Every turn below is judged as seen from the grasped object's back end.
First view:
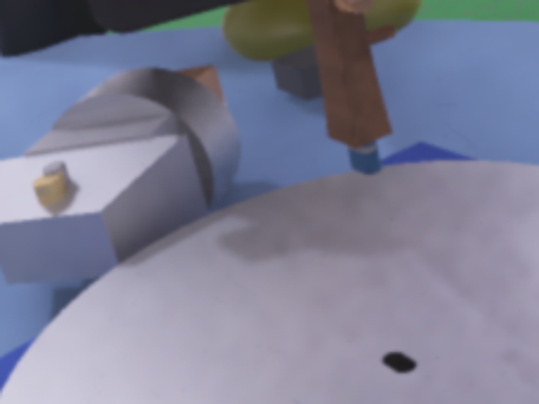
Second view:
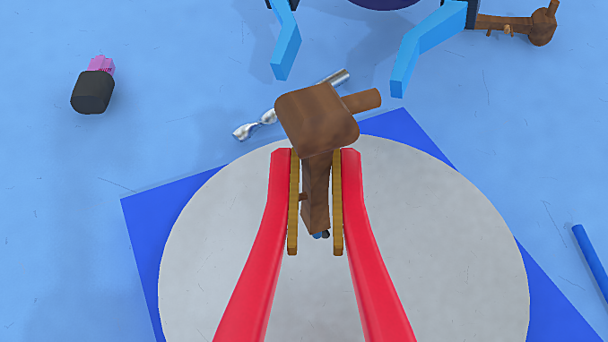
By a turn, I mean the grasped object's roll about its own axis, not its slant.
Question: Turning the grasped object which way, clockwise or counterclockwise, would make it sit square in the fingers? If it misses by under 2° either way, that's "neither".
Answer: clockwise

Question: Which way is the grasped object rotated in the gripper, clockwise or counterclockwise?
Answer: counterclockwise
